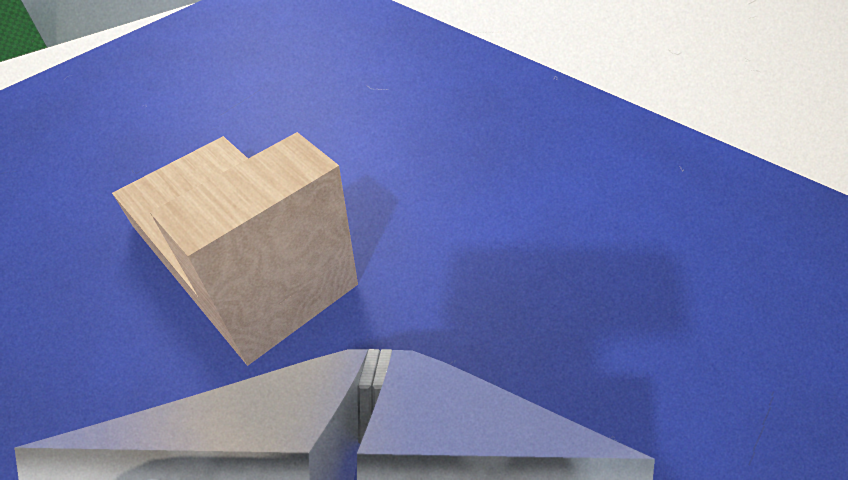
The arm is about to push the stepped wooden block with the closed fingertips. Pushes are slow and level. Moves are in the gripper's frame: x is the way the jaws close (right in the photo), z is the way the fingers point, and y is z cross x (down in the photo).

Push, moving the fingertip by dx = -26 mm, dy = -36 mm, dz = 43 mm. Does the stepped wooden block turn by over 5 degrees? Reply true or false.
true

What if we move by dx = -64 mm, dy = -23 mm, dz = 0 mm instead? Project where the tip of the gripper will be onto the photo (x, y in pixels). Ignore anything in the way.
(71, 266)
